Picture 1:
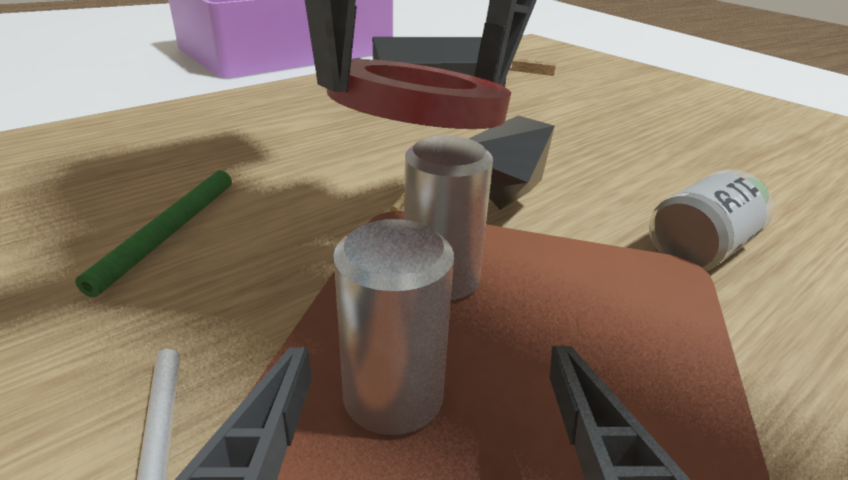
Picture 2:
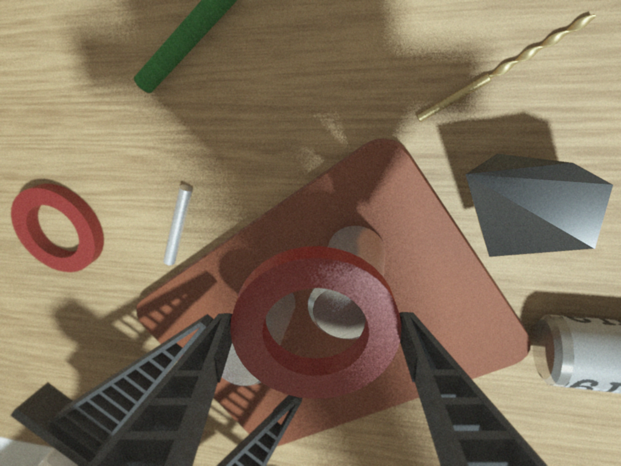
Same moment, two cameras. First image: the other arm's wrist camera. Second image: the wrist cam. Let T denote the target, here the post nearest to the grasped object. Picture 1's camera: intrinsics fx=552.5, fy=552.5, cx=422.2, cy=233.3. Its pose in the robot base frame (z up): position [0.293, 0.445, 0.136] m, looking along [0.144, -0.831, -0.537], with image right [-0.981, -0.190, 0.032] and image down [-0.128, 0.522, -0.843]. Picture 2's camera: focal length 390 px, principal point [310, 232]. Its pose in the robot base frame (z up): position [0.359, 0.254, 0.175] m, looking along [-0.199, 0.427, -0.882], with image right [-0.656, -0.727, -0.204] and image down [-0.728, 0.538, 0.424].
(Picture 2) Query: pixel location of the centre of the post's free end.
[343, 313]
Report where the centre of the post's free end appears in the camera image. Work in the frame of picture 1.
[449, 149]
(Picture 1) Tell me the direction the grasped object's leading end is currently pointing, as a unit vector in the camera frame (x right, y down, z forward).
[-0.16, 0.91, 0.39]
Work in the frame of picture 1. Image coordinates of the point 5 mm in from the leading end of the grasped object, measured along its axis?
[419, 85]
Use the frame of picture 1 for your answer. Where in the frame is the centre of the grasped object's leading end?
[416, 105]
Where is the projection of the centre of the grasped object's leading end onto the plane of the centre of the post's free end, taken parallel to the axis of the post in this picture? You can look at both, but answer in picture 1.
[415, 147]
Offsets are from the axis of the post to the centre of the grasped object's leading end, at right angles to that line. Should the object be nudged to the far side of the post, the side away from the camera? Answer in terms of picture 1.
No
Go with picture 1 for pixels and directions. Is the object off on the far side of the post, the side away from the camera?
Yes
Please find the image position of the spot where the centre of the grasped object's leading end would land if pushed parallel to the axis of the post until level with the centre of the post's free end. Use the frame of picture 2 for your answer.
[322, 295]
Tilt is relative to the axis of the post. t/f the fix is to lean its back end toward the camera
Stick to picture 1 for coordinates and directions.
true
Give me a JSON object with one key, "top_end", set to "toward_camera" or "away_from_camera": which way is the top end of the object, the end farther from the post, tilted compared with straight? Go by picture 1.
{"top_end": "away_from_camera"}
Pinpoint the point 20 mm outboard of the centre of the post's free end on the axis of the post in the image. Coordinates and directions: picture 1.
[453, 73]
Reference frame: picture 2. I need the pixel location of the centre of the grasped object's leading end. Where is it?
[315, 318]
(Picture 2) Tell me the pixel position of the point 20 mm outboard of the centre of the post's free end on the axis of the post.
[333, 359]
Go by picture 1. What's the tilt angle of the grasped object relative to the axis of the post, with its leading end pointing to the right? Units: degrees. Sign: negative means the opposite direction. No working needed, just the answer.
-7
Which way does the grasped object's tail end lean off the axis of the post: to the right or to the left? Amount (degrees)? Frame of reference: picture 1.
Right, 7°
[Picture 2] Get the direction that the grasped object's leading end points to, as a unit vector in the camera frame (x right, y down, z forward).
[0.01, -0.39, 0.92]
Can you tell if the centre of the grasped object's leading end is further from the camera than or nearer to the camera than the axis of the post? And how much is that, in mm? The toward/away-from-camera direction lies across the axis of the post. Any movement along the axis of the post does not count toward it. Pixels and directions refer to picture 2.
Nearer, 4.7 mm
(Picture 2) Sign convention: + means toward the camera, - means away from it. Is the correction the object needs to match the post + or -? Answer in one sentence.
The correction is -.
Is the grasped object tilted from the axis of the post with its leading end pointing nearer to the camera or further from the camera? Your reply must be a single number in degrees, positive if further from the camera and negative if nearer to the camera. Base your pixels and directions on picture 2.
5
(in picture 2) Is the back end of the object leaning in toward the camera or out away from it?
toward
